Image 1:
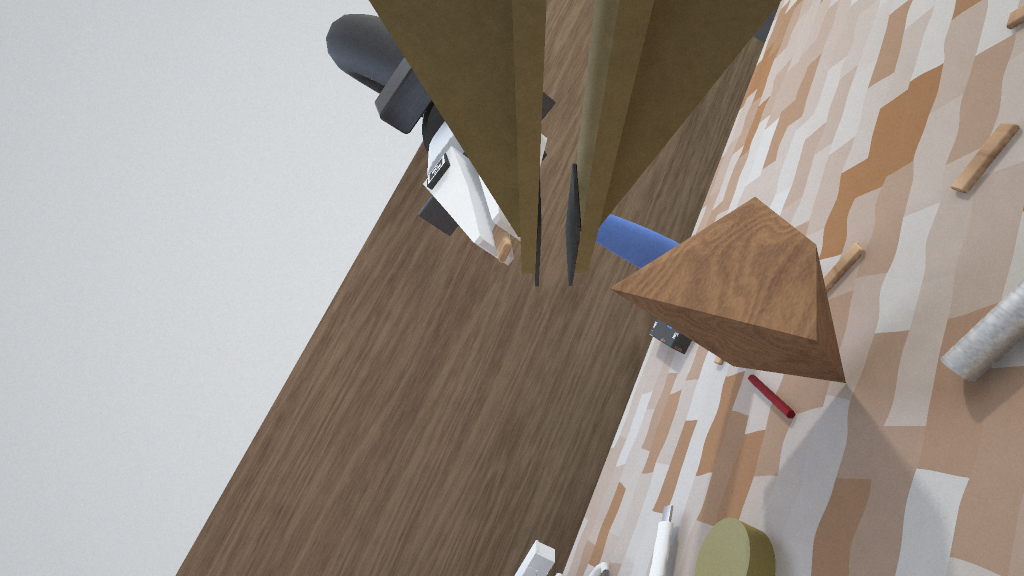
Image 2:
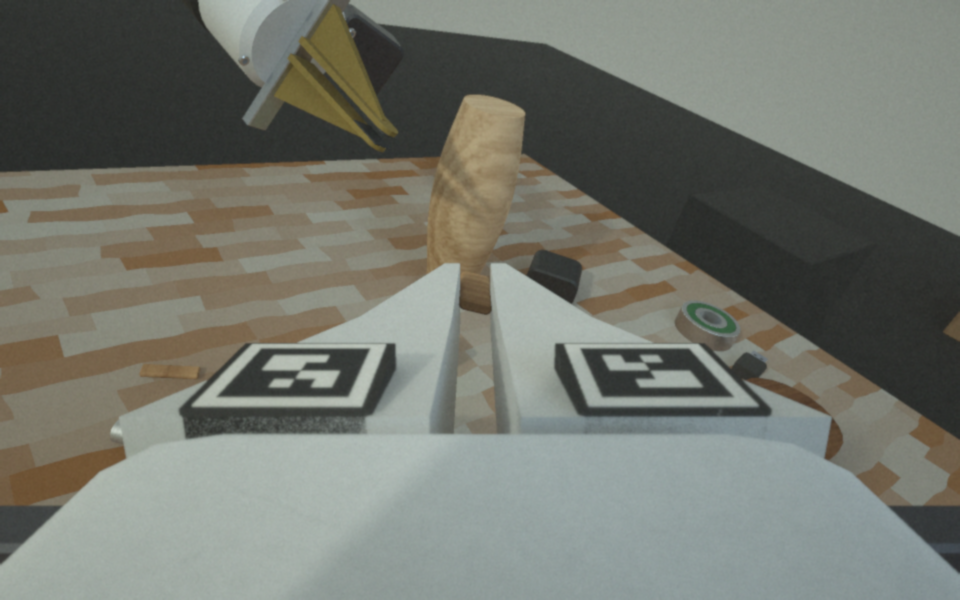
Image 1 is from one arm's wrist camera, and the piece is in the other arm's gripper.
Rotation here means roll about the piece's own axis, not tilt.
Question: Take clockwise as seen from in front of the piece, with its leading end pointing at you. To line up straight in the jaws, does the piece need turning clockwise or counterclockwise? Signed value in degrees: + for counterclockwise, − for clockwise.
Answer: -14

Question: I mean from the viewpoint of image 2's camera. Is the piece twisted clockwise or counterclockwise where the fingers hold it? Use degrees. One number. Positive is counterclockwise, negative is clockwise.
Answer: -14

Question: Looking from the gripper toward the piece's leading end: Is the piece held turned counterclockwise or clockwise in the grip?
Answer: Clockwise
